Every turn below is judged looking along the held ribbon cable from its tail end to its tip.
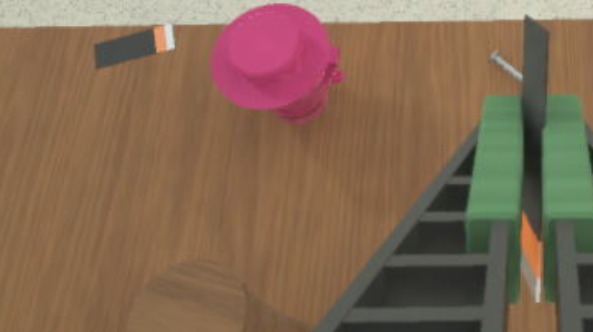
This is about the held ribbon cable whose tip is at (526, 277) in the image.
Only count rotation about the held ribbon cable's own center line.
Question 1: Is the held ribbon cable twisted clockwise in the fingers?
No
